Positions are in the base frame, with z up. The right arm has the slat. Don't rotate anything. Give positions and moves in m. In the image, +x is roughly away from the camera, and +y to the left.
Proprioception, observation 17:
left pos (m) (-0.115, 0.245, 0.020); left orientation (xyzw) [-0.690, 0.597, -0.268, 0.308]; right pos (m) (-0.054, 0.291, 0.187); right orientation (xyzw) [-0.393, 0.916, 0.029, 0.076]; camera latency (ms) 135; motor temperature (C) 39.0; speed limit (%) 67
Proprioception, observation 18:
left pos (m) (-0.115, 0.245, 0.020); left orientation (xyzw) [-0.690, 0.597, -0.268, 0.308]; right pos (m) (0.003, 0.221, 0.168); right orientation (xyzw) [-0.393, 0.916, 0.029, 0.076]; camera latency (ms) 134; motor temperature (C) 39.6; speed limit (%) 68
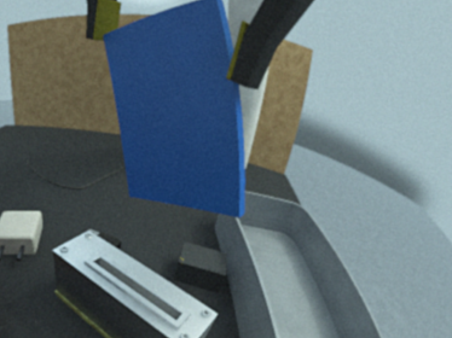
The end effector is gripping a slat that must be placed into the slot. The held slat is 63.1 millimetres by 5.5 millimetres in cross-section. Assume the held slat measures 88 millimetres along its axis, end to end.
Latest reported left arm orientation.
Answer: [-0.690, 0.597, -0.268, 0.308]
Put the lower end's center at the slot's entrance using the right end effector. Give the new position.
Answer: (0.000, 0.237, 0.114)
